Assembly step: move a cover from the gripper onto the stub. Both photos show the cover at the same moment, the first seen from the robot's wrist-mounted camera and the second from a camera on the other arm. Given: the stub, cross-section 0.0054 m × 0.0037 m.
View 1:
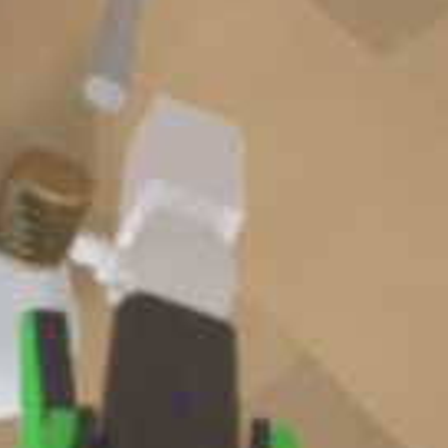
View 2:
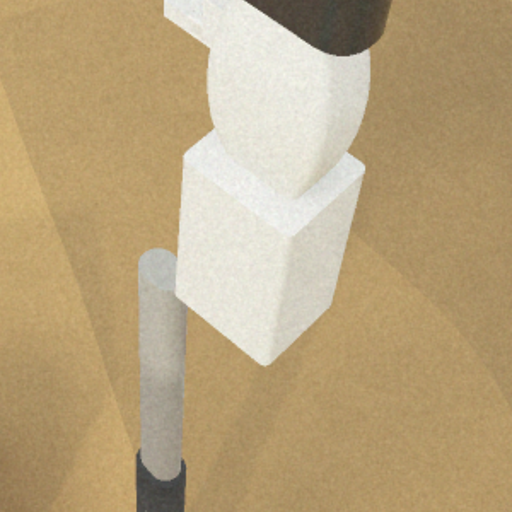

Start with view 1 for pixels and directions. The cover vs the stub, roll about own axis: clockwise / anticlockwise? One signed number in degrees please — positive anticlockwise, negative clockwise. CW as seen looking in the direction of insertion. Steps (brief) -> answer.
Across its leading end, its midline runs from (140, 124) to (226, 158)
Matched to the stub, that would run from (142, 120) to (224, 162)
So it's rolled about 7° anticlockwise
=> +7

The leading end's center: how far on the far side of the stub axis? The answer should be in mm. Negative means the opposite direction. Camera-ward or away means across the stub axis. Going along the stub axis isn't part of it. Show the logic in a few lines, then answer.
View 1: leading end at (183, 141), stub at (104, 93)
View 2: leading end at (252, 299), stub at (163, 269)
Let g be the gap along the axis, d the offset away from view 1's camera, and s the offset to the right in view 1
s ≈ 10.1 mm
In view 1 it looks 3.3 mm out along the axis: 0.44 g + 0.9 d - 0.06 s = 3.3
In view 2 it looks -2.5 mm out along the axis: 0.58 g - 0.72 d - 0.39 s = -2.5
Solving: g = 4.9 mm, d = 1.9 mm
=> +1.9

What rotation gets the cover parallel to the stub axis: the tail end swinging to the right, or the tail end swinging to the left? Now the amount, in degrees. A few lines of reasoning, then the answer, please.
Leading end at (183, 141)
50 mm back along its center line: (170, 415)
If it were straight, that would be at (153, 403)
The difference has a component of 19.0 px to the right
At about 11.58 px/mm, that's 19.0 / 11.58 = 1.6 mm
Its tail end leans asin(1.6 / 50) = 2° that way, so its leading end points to the left
=> Left, 2°

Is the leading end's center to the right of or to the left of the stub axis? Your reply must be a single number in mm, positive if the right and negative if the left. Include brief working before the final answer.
Leading end at (183, 141), stub at (104, 93)
Gap along the axis ≈ 4.9 mm
Pushed straight on, it lands at (185, 122)
Its miss has a component of 84.8 px to the right
Scale that way ≈ 8.36 px/mm
Offset = 84.8 / 8.36 = 10.1 mm
=> +10.1

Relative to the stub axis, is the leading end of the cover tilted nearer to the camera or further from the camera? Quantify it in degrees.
Nearer, 1°
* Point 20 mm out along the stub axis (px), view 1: (86, 173)
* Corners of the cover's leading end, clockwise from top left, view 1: (156, 91), (242, 125), (210, 189), (125, 156)
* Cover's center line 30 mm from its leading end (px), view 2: (288, 70)
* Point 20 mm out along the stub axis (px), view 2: (165, 129)
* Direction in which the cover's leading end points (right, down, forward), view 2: [-0.02, 0.56, 0.83]
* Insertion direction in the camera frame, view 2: [0.00, 0.59, 0.81]
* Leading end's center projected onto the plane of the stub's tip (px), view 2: (249, 329)

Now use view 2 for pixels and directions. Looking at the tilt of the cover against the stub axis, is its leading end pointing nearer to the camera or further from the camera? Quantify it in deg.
Further, 2°

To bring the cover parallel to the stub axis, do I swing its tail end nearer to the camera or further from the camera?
Further

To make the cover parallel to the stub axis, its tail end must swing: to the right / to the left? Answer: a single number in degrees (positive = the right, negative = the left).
-1

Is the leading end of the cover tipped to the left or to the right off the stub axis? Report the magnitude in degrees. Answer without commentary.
Left, 1°
